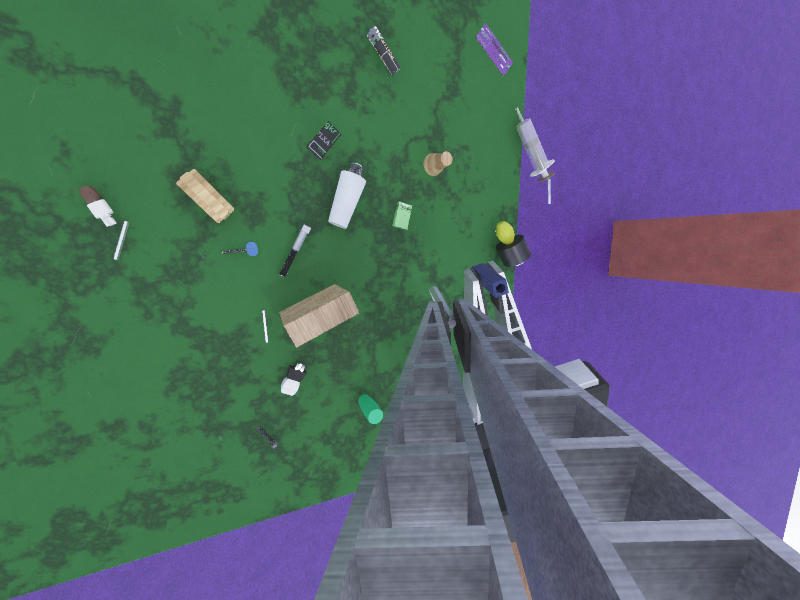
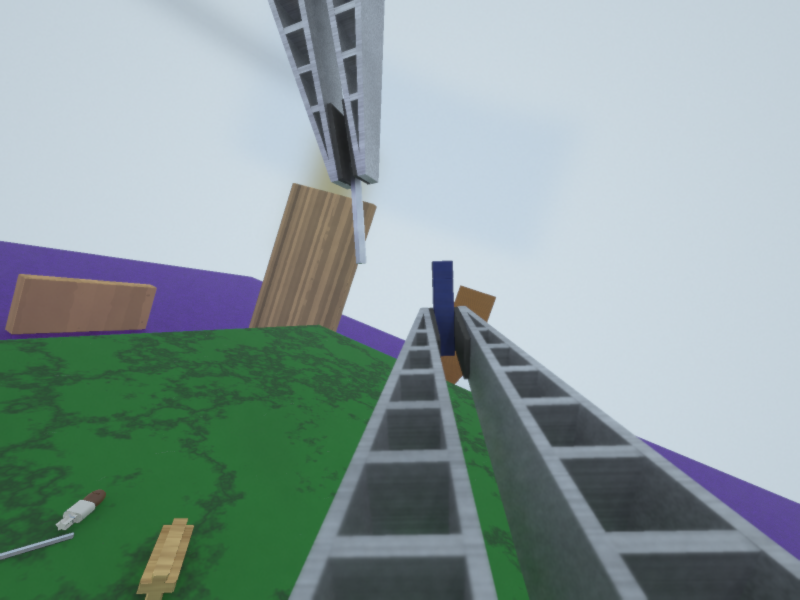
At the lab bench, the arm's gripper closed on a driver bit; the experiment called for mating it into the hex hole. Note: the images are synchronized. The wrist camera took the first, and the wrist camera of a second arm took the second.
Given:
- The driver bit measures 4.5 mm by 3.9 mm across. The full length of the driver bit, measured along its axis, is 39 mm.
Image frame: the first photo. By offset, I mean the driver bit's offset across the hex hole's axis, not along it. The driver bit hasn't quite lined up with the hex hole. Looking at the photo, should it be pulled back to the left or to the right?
It should be pulled back to the right.
